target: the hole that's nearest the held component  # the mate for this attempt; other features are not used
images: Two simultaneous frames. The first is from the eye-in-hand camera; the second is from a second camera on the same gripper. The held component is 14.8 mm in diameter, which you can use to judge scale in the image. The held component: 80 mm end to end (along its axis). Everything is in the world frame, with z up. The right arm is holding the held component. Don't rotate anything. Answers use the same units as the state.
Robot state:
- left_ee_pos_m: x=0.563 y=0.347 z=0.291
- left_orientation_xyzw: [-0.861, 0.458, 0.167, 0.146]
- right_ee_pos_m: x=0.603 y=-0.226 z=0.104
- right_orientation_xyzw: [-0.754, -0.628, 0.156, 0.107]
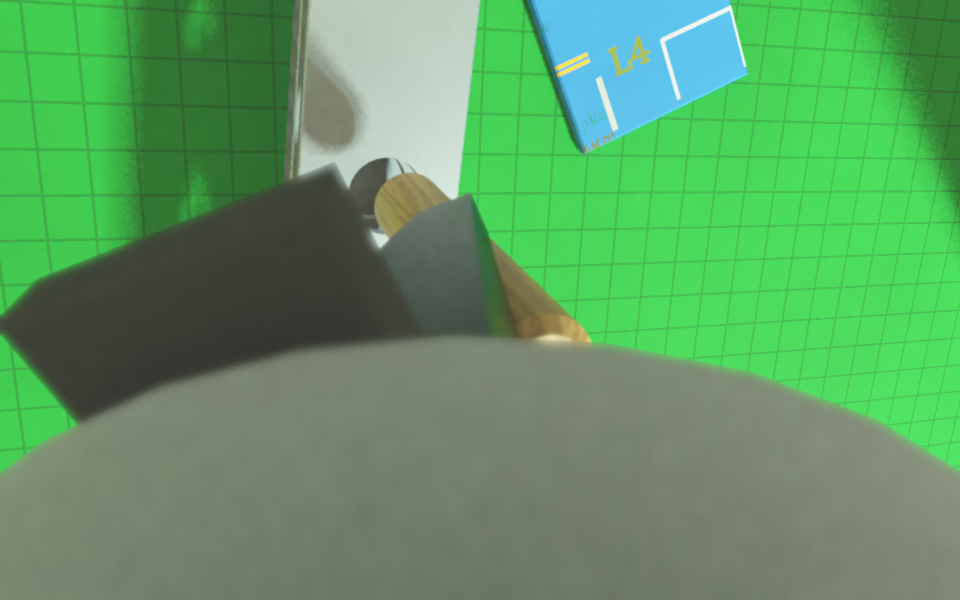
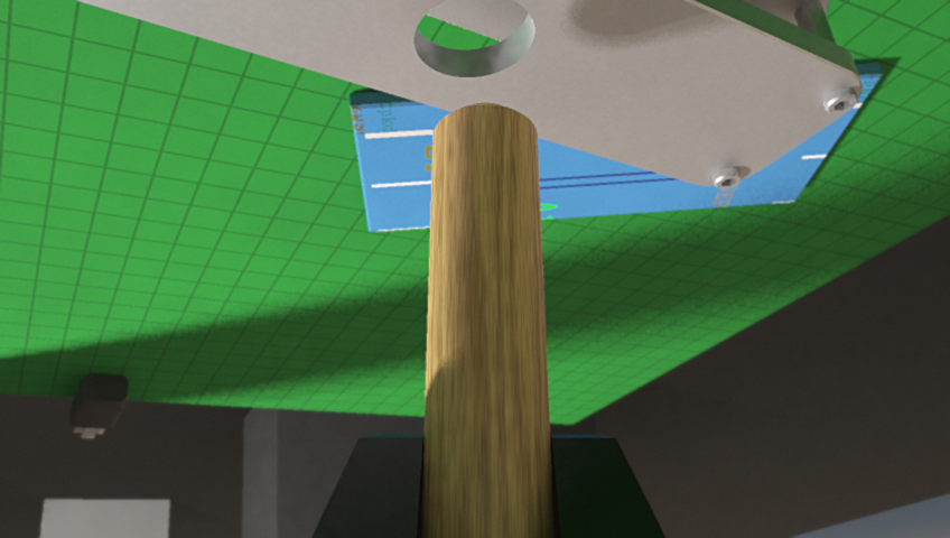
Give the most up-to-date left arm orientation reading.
[-0.861, 0.458, 0.167, 0.146]
